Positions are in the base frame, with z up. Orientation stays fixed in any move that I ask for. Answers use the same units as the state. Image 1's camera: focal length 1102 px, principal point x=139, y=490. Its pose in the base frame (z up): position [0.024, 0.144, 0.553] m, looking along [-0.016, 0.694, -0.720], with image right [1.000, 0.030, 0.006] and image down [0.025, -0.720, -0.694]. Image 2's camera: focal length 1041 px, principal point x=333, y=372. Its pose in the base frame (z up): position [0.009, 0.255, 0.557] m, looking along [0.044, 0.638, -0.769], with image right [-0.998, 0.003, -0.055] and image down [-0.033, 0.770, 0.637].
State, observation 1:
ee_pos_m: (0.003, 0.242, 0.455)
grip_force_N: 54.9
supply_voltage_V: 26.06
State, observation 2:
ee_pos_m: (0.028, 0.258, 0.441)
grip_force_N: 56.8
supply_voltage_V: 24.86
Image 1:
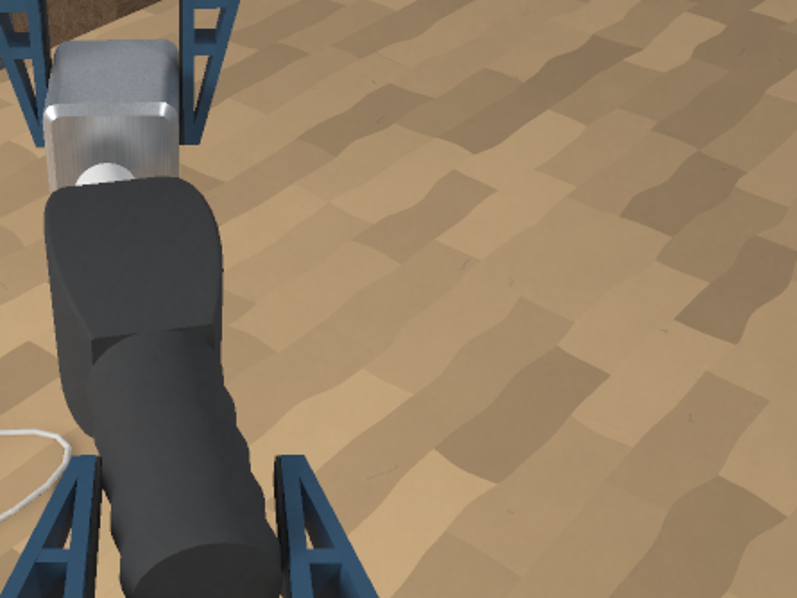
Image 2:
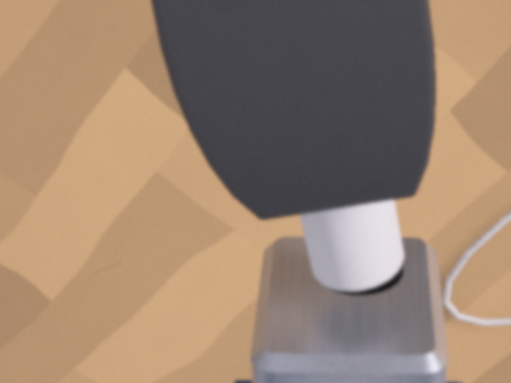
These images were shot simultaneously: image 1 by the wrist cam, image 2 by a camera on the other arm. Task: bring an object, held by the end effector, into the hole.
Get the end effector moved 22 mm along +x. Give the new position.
(0.050, 0.258, 0.441)
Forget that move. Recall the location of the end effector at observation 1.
(0.003, 0.242, 0.455)
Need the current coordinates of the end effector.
(0.028, 0.258, 0.441)
